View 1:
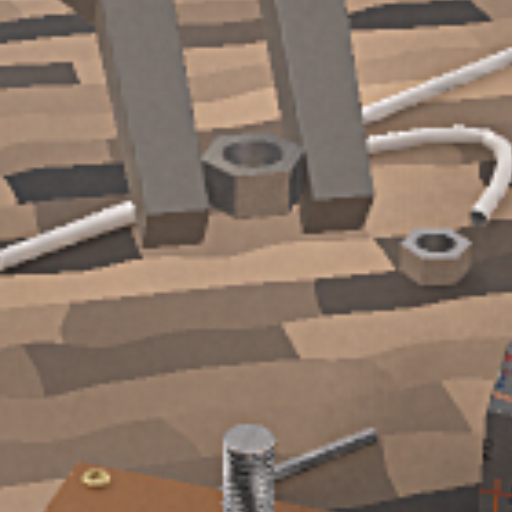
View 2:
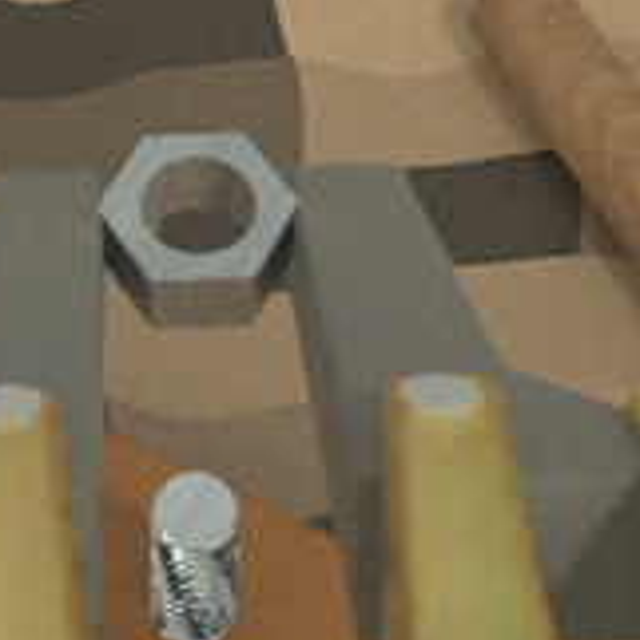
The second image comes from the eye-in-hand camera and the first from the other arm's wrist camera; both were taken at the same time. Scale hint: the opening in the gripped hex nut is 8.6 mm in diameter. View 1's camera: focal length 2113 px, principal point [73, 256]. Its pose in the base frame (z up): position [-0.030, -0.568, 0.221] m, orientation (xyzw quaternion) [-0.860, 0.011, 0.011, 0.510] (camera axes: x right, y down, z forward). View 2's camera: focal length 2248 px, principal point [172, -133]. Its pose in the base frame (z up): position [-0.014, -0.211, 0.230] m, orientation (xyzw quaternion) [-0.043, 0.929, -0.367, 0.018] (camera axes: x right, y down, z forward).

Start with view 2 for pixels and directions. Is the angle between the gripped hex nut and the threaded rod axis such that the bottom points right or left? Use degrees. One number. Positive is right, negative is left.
0
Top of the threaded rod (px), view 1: [249, 437]
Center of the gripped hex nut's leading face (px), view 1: [252, 197]
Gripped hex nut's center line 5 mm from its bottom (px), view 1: [252, 165]
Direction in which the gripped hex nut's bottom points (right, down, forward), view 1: [0.03, 0.88, 0.48]
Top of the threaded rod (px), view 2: [195, 509]
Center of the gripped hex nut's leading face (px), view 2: [197, 256]
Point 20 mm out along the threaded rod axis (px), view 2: [196, 394]
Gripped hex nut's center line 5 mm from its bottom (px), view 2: [198, 218]
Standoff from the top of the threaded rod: 40.3 mm
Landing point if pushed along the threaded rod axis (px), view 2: [194, 507]
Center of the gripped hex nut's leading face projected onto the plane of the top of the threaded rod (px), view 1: [249, 438]
